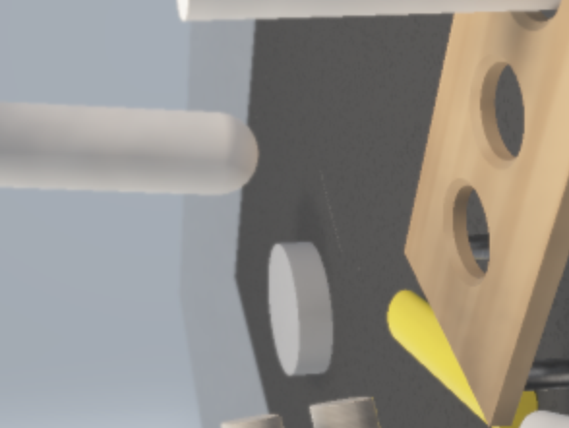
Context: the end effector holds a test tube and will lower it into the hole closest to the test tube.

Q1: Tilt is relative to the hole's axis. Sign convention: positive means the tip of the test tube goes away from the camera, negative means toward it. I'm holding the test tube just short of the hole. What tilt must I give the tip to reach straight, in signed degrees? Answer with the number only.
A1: -2.3
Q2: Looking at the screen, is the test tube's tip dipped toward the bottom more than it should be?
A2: Yes
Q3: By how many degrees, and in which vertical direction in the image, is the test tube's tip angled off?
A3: 5.0° down
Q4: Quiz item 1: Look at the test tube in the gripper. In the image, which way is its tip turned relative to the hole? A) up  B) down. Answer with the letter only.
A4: B
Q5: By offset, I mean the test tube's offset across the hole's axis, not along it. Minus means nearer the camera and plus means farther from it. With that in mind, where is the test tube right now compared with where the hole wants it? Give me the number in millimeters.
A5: -1.9 mm
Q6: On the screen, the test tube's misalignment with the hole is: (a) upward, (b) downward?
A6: (b) downward
